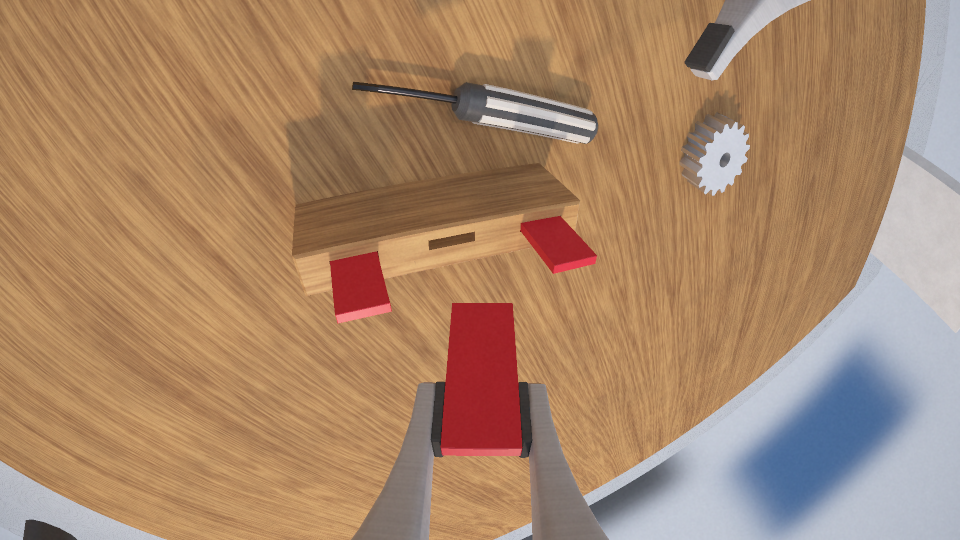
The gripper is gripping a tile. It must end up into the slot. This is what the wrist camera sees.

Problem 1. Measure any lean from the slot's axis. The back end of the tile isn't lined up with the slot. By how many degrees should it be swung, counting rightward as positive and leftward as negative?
+18°

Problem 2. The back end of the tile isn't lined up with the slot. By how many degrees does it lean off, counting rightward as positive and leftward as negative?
-18°

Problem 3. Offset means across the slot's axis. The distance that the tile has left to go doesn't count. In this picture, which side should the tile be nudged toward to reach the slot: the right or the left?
It should be nudged toward the right.

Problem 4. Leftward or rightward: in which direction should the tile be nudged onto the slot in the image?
Rightward

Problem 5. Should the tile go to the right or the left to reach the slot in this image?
The right

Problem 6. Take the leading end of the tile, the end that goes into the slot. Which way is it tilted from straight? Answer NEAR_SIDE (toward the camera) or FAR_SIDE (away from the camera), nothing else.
FAR_SIDE

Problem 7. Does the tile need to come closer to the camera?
No.
